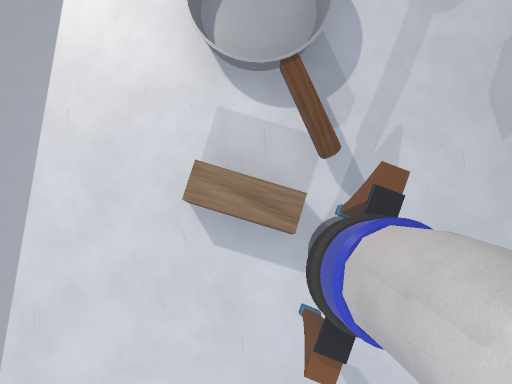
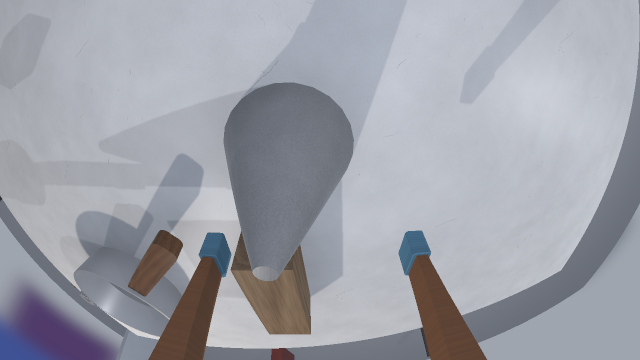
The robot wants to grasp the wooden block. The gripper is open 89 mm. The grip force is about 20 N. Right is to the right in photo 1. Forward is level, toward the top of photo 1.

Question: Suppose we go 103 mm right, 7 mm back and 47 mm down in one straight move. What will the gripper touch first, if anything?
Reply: Nothing
